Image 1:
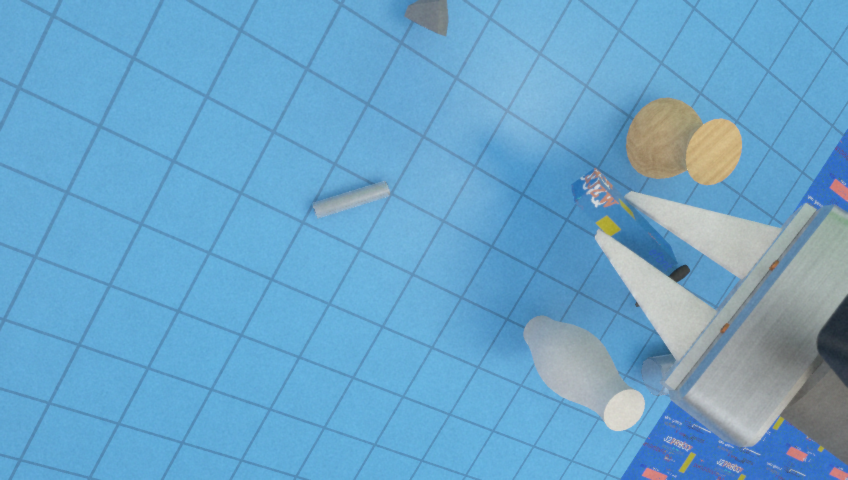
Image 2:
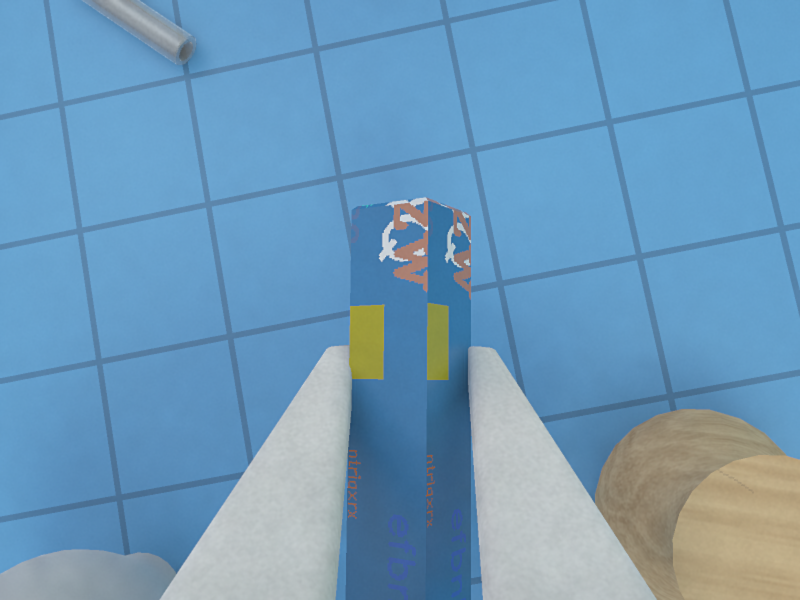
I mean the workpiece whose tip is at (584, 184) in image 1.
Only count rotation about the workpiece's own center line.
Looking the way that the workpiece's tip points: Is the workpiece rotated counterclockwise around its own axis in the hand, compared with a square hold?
yes
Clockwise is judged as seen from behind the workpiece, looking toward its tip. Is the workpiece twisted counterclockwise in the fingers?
yes
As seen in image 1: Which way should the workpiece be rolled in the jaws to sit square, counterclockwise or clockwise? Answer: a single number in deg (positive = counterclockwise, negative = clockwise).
32
